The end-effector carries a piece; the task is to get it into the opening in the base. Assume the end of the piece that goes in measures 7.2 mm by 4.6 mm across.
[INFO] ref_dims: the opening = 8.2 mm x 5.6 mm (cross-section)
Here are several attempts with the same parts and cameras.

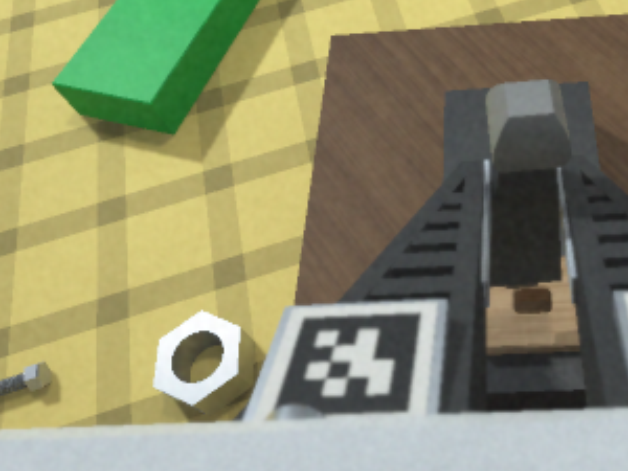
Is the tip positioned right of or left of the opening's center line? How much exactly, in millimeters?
2.3 mm left

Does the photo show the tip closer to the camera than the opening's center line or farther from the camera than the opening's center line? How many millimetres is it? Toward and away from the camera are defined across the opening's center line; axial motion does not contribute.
0.1 mm farther

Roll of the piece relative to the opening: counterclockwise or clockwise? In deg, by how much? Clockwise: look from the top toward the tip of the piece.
4° counterclockwise

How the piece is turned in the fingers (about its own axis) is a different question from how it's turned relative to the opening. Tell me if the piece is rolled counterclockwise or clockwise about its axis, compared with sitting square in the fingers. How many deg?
4° counterclockwise
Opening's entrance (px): (532, 300)
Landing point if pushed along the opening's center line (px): (522, 300)
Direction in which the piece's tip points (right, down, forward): [0.04, 0.54, 0.84]
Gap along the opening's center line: 11.1 mm

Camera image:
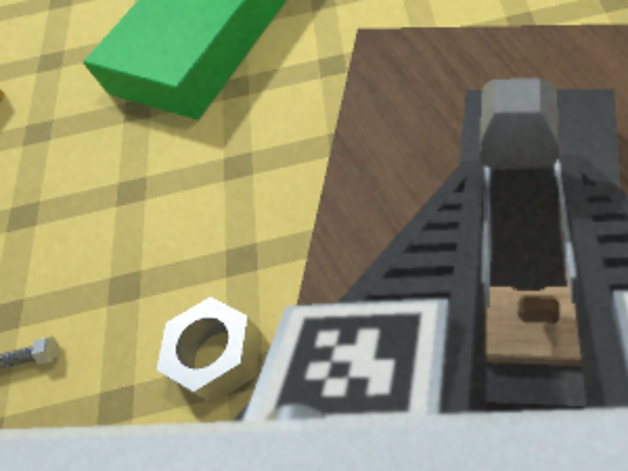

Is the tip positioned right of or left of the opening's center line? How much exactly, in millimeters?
2.0 mm left

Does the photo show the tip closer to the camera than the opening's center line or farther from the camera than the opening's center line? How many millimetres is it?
2.9 mm farther

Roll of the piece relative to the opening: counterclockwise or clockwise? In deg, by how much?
2° counterclockwise

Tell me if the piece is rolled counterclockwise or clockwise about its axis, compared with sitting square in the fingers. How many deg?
3° clockwise
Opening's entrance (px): (539, 309)
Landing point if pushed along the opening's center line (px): (529, 296)
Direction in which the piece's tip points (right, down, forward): [0.09, 0.55, 0.83]
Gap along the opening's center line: 7.3 mm
